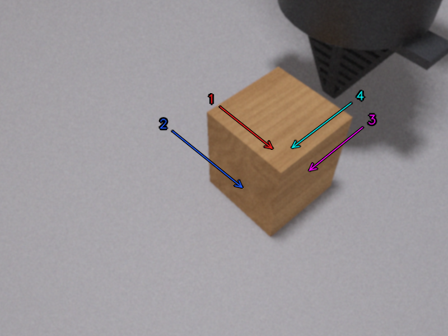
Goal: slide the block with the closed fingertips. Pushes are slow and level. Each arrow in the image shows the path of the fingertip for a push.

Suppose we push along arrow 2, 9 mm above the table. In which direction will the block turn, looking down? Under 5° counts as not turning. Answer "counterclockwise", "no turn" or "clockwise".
counterclockwise
